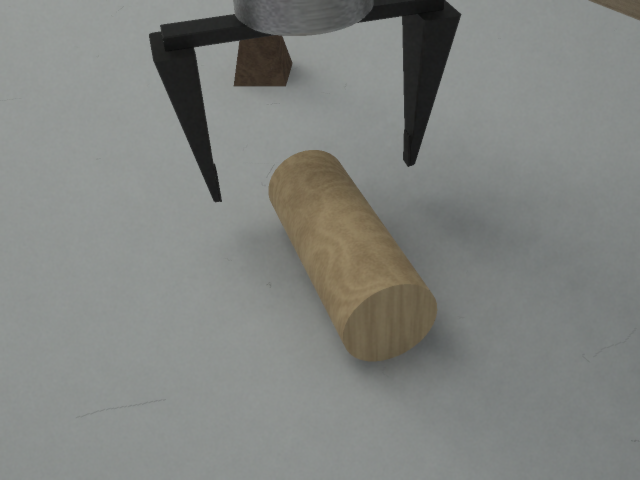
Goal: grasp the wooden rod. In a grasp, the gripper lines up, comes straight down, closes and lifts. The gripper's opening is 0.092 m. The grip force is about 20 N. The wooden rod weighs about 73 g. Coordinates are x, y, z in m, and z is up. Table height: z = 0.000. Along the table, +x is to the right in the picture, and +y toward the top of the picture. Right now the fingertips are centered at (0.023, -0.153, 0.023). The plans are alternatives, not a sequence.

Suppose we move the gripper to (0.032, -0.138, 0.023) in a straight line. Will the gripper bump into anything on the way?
No.

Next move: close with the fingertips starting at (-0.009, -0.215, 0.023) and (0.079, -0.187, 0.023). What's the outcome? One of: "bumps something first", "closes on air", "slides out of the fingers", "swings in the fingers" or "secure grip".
secure grip

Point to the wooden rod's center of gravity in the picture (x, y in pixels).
(343, 246)

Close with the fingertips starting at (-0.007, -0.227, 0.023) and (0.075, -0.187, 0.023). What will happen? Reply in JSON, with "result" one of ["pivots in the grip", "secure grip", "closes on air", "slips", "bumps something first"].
{"result": "secure grip"}

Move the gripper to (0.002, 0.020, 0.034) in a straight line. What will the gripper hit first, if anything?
Nothing

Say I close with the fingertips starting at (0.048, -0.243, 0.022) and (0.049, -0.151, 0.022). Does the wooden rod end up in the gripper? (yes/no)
no

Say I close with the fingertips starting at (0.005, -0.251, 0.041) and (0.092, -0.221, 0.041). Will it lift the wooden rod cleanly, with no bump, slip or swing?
No

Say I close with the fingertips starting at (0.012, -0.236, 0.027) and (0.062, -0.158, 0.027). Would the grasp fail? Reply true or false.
true

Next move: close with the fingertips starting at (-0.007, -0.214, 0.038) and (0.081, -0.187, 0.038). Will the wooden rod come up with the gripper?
No.

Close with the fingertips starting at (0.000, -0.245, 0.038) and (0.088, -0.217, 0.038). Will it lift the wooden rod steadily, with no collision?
No.

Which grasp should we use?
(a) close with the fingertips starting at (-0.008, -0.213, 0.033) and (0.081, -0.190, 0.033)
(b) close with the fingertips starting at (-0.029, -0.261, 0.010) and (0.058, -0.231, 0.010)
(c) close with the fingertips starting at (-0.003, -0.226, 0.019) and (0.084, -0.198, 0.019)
(c)
